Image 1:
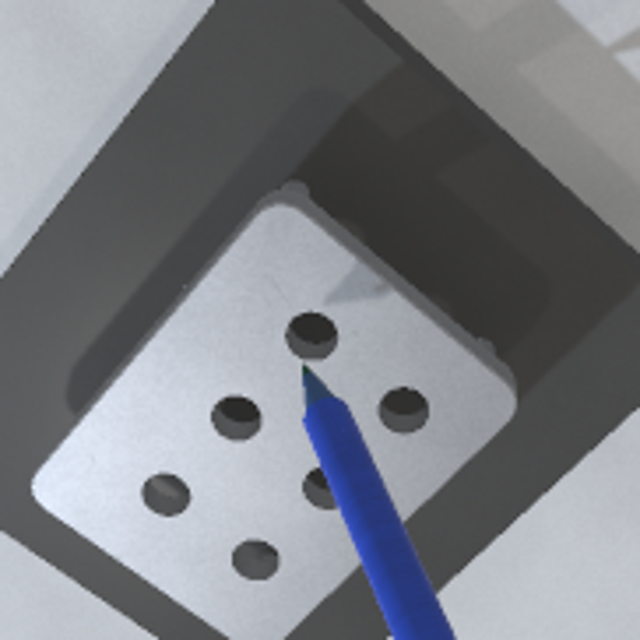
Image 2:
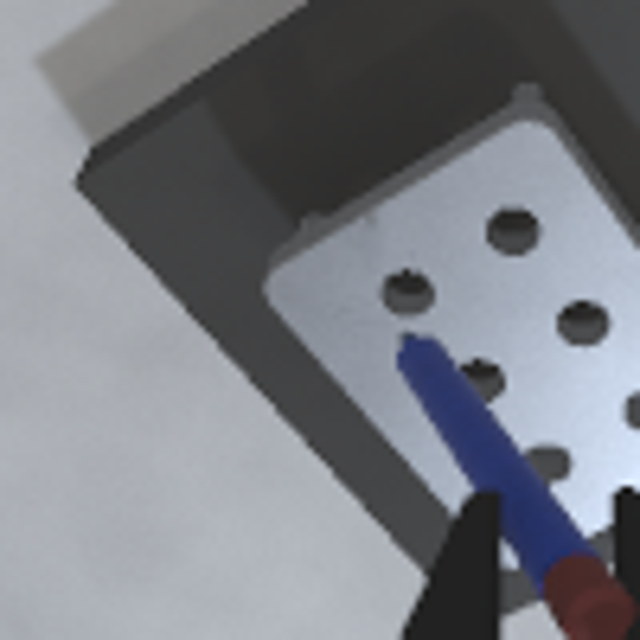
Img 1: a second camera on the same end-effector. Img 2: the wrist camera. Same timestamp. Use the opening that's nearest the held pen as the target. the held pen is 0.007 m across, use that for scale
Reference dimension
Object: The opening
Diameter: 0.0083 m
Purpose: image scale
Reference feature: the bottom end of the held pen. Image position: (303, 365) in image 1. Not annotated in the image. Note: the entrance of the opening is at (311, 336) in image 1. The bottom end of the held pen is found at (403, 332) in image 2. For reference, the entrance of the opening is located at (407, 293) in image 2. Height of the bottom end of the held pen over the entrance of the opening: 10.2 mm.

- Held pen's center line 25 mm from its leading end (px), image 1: (348, 466)
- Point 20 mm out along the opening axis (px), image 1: (301, 392)
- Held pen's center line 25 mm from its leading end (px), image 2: (439, 385)
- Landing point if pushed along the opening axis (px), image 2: (408, 296)
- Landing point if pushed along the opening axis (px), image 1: (309, 337)
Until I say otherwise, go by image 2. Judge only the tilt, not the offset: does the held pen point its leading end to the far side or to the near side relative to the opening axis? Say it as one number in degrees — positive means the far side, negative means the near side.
+18
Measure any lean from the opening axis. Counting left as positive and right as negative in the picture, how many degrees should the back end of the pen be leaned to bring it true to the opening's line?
13°
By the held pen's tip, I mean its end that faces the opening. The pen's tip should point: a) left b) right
b
